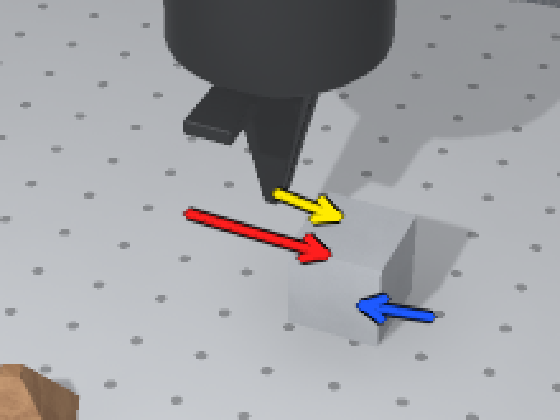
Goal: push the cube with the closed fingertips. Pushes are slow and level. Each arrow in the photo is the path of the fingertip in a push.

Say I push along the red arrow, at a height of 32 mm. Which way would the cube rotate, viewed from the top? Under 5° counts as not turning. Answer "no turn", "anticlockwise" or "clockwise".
anticlockwise
